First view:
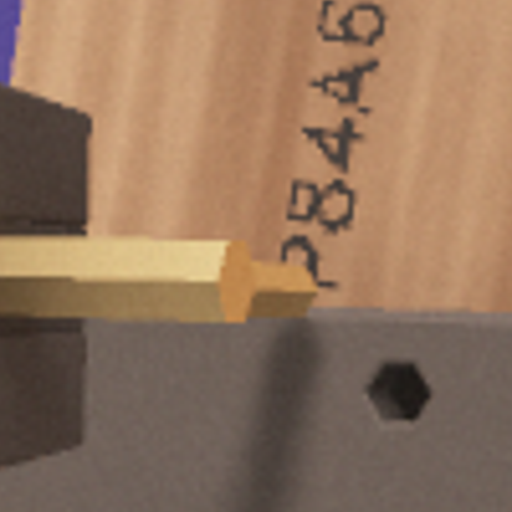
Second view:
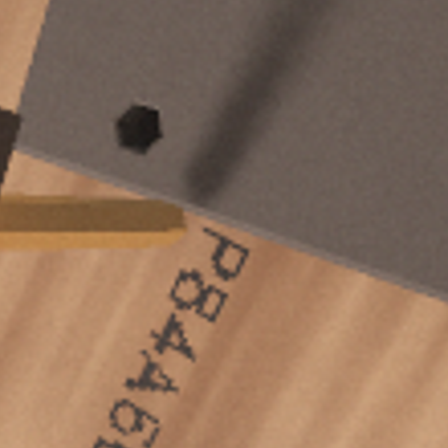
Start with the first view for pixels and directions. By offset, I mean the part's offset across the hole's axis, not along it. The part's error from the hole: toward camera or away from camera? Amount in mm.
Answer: Away from camera, 9.2 mm.

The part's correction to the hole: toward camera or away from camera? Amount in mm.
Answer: Toward camera, 9.2 mm.

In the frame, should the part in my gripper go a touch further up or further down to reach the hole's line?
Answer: down

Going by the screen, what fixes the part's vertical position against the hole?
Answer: Bring it lower

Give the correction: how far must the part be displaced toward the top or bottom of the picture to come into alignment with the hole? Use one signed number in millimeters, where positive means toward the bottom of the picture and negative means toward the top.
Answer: +11.3 mm
